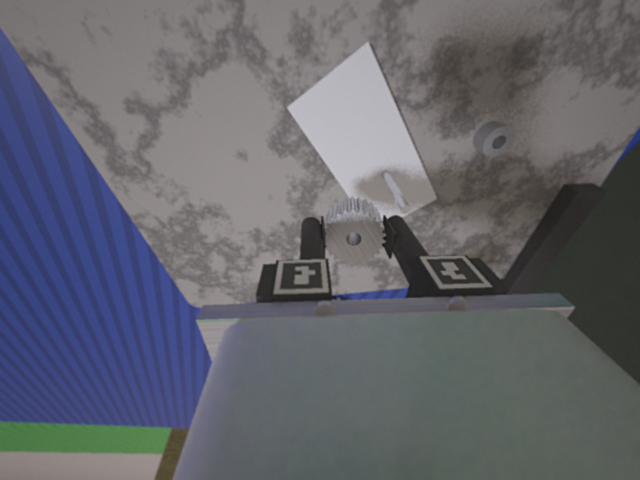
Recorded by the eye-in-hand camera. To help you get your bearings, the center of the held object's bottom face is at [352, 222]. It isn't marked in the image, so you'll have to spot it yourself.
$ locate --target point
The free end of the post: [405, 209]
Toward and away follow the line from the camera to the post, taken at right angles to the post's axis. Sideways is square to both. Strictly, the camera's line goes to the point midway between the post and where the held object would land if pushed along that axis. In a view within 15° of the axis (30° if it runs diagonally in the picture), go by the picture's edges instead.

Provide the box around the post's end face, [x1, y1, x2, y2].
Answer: [400, 205, 410, 214]

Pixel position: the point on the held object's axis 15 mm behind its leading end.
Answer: [353, 236]

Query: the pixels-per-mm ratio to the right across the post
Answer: 1.9

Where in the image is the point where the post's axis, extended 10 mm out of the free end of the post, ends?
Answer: [411, 219]

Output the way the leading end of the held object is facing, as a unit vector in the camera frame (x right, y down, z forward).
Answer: [0.09, -0.47, 0.88]

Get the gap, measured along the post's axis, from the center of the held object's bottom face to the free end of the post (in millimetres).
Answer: 12.4 mm

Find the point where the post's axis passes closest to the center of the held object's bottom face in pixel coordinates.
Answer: [413, 222]

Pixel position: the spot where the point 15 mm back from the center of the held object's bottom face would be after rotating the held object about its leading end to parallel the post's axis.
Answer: [357, 240]

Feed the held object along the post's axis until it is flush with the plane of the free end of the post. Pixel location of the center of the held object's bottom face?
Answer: [349, 209]

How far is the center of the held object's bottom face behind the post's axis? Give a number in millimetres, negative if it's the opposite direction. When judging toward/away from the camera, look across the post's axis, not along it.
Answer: -14.9

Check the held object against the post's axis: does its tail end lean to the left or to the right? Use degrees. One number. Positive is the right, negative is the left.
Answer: -2

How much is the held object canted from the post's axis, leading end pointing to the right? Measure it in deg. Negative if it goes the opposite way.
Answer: 2

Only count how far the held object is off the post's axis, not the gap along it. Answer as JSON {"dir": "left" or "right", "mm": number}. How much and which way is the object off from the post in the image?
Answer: {"dir": "left", "mm": 27.9}

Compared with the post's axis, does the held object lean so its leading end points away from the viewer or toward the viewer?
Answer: Away

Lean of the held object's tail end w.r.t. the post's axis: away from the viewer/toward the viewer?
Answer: Toward

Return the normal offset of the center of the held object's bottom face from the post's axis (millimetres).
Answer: 31.6 mm
